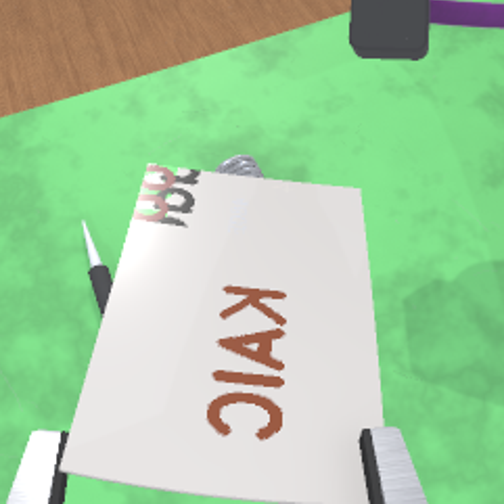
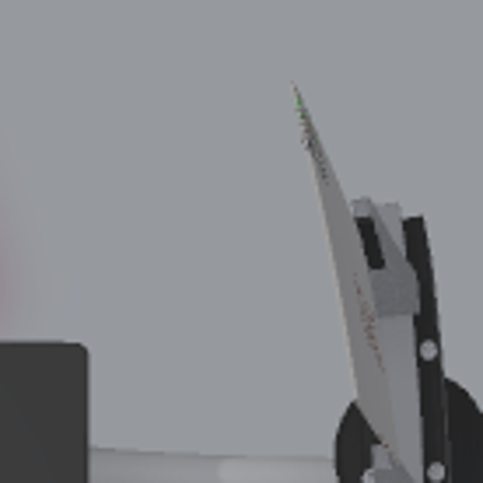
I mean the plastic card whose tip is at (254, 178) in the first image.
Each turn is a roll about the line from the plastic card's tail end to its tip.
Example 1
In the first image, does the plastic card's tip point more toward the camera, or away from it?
away
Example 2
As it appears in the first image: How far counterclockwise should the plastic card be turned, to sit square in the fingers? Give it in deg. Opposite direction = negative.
+5
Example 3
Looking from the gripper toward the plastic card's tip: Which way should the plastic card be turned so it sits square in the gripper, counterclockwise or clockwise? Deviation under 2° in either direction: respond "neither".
counterclockwise
